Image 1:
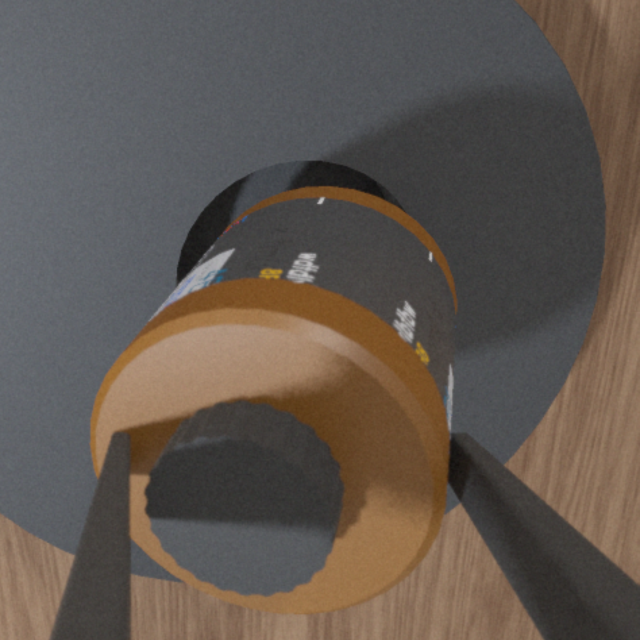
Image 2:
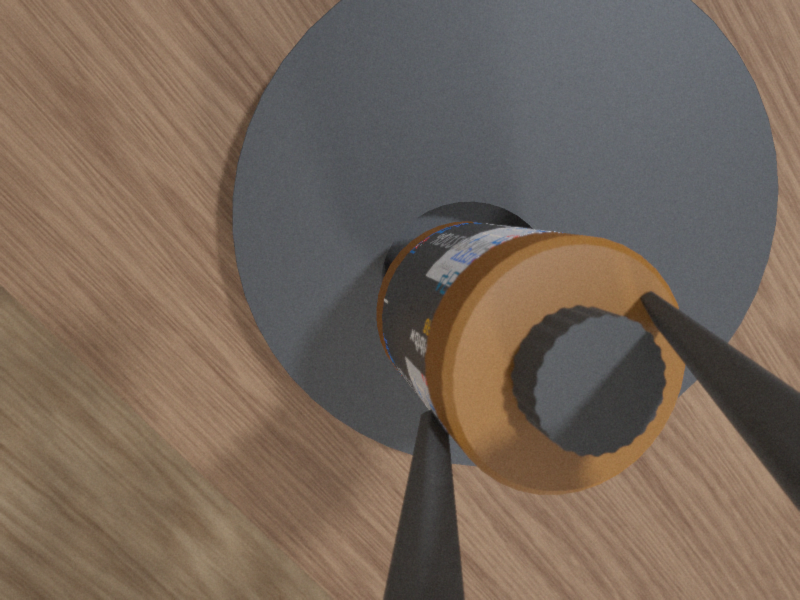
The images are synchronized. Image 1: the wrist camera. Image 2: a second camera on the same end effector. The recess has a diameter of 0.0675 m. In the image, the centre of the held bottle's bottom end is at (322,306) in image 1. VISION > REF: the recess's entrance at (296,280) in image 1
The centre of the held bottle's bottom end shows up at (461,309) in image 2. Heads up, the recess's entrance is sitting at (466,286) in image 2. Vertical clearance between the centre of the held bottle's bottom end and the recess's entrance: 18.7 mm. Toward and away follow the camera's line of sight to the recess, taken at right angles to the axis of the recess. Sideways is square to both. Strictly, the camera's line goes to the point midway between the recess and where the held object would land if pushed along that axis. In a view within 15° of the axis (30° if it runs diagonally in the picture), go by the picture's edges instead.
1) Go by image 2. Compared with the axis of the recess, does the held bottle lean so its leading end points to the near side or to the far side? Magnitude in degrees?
far side, 9°
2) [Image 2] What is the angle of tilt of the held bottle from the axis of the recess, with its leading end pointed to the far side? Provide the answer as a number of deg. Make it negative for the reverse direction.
9
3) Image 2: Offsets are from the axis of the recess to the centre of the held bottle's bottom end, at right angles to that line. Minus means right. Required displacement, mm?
-3 mm
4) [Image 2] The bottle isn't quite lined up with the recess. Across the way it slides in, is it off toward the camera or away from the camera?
away
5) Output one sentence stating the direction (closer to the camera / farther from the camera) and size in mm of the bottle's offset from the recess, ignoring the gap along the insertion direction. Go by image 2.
The bottle is 1 mm farther from the camera.
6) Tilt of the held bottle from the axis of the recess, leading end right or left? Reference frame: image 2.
left
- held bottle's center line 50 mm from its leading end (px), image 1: (285,397)
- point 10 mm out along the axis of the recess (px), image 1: (302,293)
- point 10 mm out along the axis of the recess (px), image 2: (468,295)
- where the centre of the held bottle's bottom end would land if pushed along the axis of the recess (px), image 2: (458,291)
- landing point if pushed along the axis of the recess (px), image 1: (309,280)
